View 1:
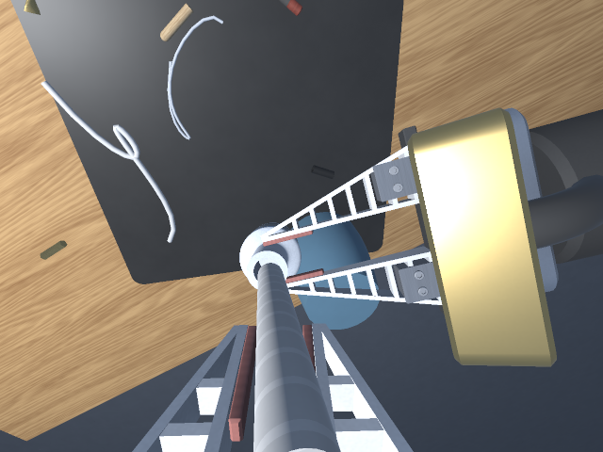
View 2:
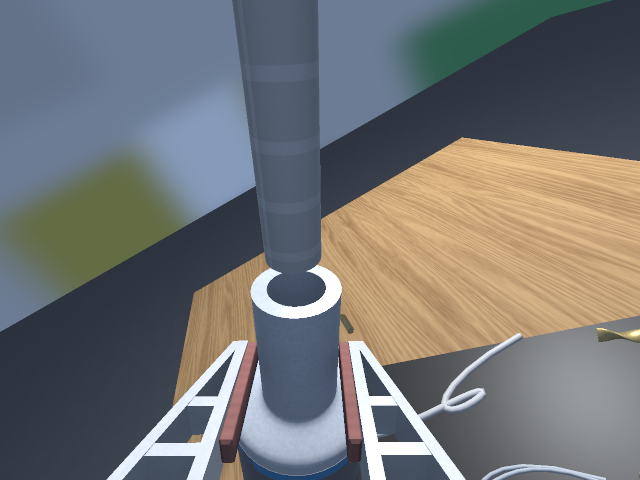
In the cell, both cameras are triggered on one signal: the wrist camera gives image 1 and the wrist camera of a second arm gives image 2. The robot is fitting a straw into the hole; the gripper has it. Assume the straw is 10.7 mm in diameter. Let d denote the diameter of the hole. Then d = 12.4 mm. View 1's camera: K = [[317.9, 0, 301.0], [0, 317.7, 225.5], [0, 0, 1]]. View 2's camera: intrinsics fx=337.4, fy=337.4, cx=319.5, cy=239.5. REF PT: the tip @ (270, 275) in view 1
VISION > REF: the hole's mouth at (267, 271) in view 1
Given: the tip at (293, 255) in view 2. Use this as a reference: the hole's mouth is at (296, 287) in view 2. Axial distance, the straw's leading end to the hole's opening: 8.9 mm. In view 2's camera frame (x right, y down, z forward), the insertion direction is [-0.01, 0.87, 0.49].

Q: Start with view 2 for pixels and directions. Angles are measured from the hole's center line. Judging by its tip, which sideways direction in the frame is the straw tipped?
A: Right
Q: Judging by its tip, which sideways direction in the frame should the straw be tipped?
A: Left
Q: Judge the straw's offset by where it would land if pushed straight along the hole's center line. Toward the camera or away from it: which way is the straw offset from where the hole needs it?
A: Toward
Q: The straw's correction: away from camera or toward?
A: Away from the camera.
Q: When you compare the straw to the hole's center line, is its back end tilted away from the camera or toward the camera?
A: Toward
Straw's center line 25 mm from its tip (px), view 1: (272, 291)
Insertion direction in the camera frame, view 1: [-0.05, -0.08, 1.00]
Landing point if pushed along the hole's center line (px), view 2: (294, 292)
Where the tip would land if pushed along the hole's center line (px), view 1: (271, 270)
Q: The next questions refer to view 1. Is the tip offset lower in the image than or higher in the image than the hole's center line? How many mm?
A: 0.3 mm higher
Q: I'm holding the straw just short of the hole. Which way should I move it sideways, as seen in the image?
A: Left.
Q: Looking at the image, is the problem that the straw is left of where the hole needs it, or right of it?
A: It's right of it.
